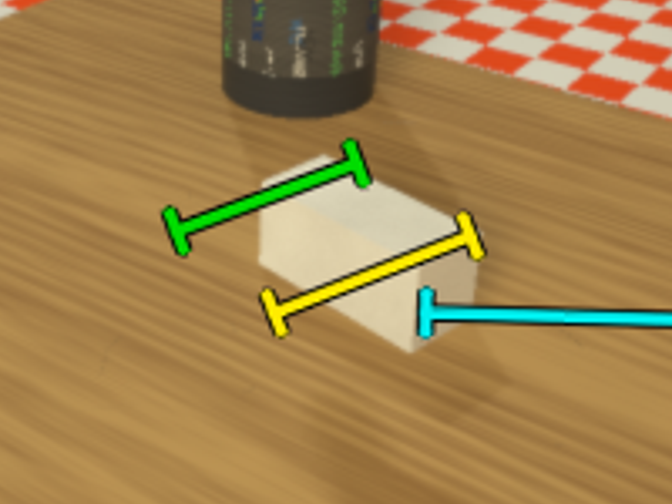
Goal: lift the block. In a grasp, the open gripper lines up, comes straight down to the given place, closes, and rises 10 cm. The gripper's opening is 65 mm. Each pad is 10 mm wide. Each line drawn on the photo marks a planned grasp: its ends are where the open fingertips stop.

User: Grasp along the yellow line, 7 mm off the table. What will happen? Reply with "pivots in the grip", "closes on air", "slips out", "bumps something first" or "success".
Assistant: success
